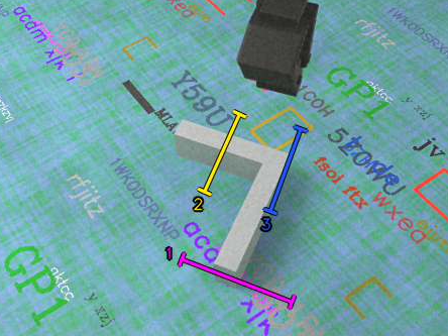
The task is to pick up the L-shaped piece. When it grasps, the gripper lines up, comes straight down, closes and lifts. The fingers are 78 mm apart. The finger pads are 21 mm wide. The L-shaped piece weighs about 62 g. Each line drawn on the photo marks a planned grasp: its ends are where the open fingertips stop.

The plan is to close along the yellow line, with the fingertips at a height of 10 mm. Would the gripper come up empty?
No
